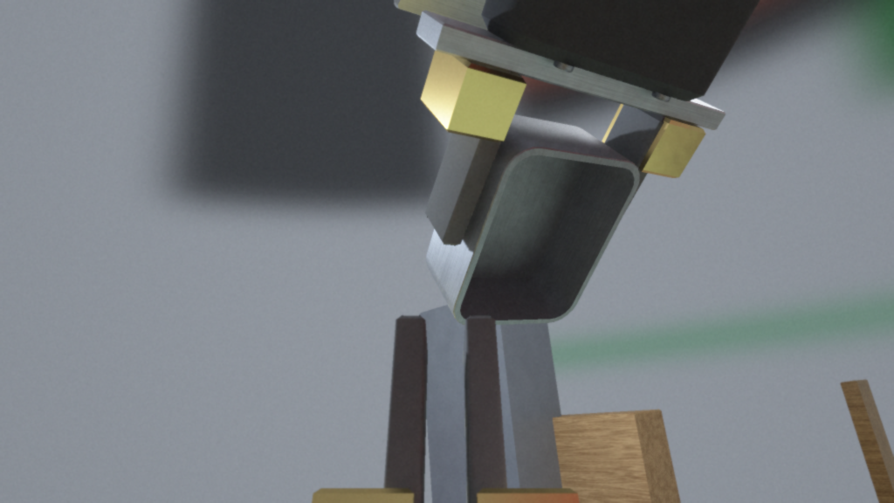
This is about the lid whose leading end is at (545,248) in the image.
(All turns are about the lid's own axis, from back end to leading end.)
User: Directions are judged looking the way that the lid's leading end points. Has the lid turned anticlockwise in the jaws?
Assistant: no
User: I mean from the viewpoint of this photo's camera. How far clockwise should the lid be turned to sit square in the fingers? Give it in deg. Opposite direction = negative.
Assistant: 2
